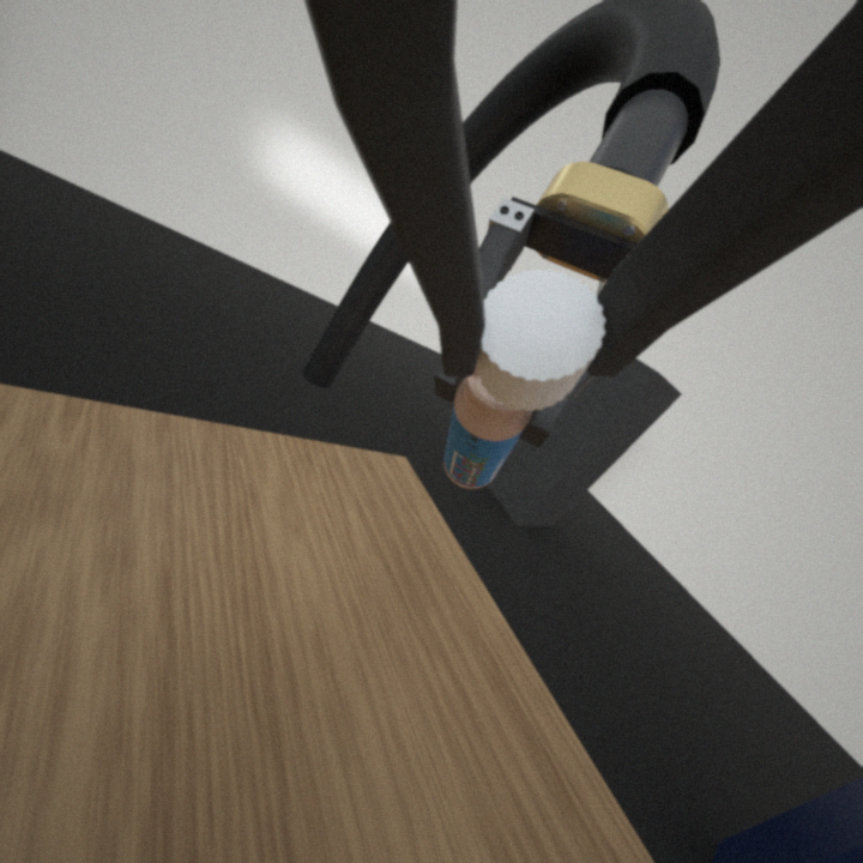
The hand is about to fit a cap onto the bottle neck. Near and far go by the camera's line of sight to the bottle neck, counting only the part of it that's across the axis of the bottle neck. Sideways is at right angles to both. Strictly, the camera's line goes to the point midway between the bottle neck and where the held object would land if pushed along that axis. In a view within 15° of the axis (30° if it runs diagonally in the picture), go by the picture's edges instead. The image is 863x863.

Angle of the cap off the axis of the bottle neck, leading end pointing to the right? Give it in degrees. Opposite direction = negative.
4
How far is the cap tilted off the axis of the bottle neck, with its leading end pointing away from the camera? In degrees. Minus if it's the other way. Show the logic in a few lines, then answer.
If it were straight, the cap would be seen about 37° from end-on
It's seen about 25° from end-on
Its rear end leans 37 - 25 = 12° nearer to the camera, so its leading end points further from the camera
So: 12
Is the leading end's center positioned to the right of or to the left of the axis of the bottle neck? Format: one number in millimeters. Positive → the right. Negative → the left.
5.9
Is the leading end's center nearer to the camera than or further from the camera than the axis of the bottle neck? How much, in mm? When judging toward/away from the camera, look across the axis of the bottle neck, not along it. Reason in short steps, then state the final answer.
Leading end at (527, 363), bottle neck at (502, 378)
Gap along the axis ≈ 22.8 mm
Pushed straight on, it lands at (512, 395)
Its miss has a component of 13.3 px nearer to the camera
Scale that way ≈ 2.19 px/mm
Offset = 13.3 / 2.19 = 6.1 mm
So: Nearer, 6.1 mm
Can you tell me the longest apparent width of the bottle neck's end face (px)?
70 px
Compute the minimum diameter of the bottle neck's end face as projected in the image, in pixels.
58 px
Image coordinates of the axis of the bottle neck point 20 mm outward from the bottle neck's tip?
(514, 348)
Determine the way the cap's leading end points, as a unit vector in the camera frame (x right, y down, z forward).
[0.13, 0.26, 0.96]
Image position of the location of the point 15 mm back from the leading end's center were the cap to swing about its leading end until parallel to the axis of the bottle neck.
(540, 334)
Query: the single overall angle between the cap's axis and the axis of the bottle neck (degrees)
12 degrees
